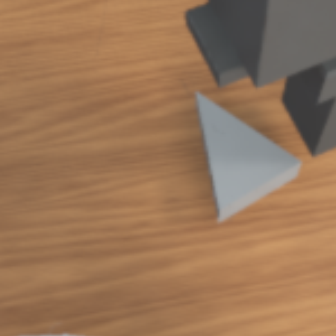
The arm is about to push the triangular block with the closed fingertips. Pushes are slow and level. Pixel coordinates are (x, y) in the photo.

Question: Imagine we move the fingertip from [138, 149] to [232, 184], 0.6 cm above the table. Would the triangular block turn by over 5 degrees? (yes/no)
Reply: yes
